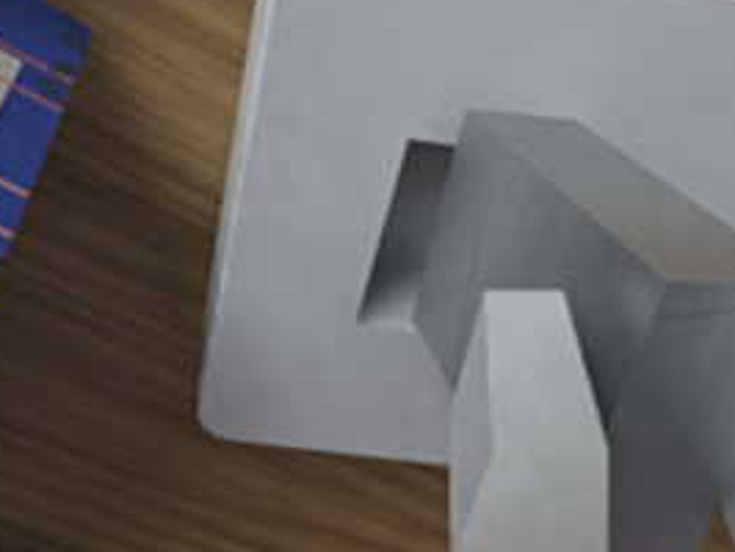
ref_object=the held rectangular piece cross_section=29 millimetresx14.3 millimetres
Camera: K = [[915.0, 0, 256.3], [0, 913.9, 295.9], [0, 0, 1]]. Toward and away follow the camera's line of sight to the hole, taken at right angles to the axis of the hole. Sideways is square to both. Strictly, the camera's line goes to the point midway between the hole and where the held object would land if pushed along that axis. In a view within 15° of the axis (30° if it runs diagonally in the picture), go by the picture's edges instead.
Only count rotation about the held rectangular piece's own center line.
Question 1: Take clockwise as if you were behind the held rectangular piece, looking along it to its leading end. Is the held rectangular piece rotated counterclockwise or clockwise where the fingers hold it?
Clockwise
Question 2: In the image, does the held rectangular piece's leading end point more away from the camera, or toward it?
Away
